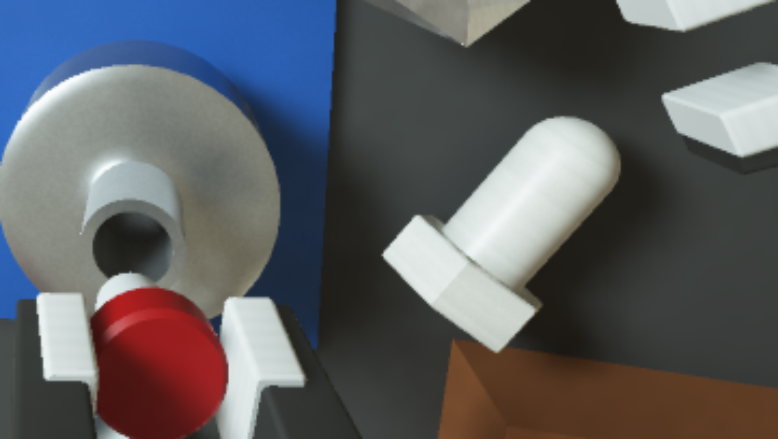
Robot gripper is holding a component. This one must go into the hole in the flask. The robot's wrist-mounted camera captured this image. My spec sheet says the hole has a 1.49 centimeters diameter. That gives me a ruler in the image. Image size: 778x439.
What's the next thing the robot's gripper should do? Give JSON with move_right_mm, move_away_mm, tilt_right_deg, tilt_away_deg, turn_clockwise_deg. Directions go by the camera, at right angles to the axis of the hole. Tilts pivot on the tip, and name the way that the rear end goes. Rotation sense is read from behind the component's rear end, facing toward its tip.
{"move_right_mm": 0.0, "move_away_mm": -0.7, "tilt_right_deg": -11, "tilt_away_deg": 0, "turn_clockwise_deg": 0}
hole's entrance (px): (132, 250)
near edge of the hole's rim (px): (134, 211)
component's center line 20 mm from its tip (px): (154, 367)
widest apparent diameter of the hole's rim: 82 px
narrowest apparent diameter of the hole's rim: 75 px
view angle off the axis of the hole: 22.1 degrees
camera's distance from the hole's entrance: 19.1 cm
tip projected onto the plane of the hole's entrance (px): (132, 253)
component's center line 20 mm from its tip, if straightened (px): (126, 365)
